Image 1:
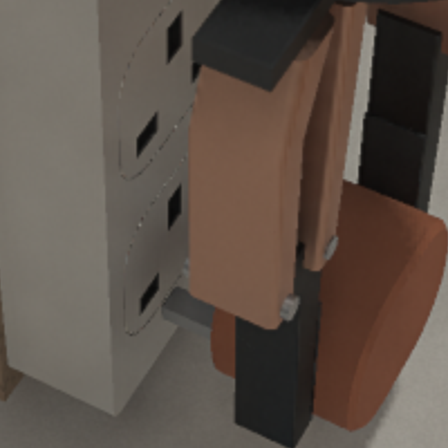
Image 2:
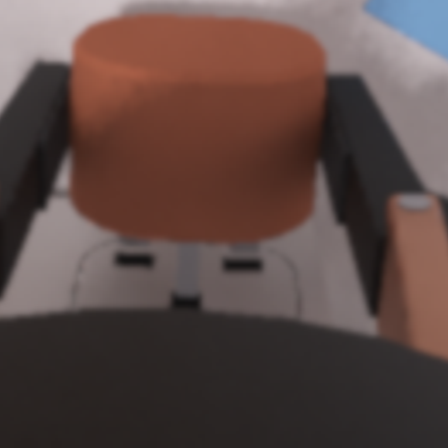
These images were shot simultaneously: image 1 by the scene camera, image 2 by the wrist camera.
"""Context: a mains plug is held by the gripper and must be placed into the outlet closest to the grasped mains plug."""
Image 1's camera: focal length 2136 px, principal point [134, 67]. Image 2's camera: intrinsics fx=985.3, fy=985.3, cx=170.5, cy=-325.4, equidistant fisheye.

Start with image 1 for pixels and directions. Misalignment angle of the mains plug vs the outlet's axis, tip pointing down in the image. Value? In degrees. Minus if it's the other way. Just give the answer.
0

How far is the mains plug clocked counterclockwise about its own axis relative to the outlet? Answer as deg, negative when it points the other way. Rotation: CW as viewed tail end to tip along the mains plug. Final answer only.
0
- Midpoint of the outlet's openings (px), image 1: [174, 229]
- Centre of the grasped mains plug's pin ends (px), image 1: [193, 236]
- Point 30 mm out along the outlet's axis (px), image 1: [303, 284]
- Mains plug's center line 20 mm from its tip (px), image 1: [278, 273]
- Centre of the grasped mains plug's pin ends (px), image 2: [188, 268]
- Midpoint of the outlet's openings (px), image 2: [187, 285]
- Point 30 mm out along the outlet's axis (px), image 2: [194, 152]
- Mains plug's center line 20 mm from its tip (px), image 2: [192, 179]
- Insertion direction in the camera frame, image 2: [-0.04, 1.00, -0.07]
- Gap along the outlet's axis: 4.4 mm
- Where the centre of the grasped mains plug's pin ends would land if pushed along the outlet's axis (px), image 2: [187, 286]
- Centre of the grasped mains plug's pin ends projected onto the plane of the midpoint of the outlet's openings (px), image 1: [174, 228]
